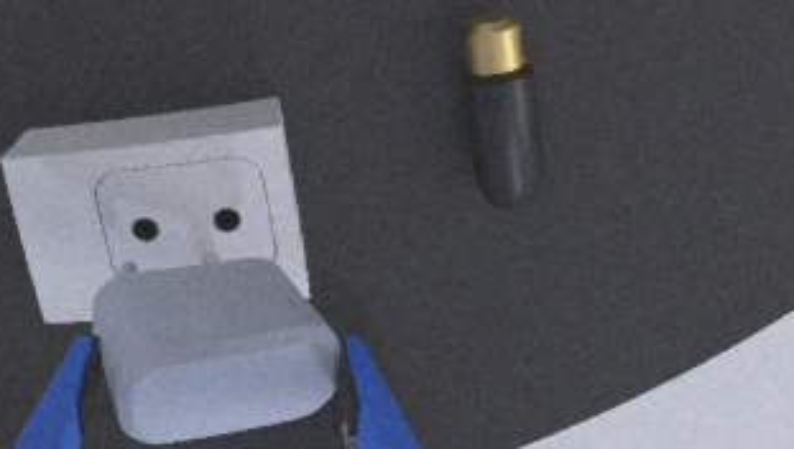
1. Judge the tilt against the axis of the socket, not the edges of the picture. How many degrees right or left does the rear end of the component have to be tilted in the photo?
19.1° left.
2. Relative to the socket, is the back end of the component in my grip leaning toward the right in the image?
Yes
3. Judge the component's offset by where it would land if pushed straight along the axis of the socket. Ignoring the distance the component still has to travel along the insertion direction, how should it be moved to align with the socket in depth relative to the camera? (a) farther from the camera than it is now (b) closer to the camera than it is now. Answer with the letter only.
b
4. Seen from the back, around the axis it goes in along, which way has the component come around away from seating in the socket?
Clockwise
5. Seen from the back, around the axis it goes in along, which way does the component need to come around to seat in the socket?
Counterclockwise
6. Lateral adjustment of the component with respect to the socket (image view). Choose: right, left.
Right
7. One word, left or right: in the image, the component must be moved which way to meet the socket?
right
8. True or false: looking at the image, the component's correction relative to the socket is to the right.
True
